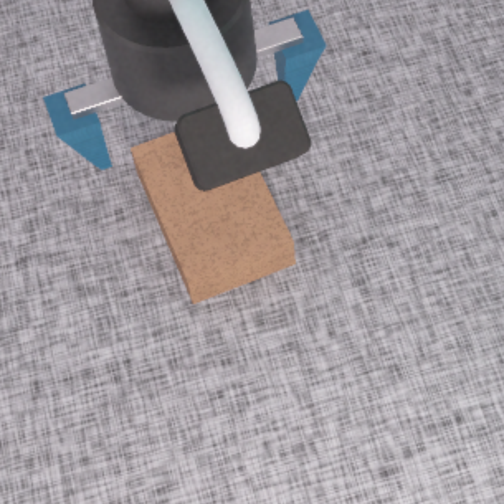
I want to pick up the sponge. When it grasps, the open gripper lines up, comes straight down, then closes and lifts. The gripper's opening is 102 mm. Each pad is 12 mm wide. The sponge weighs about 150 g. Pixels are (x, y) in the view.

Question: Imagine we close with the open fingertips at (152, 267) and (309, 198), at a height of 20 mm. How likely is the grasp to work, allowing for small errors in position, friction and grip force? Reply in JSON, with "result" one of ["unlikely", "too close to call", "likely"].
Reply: {"result": "likely"}
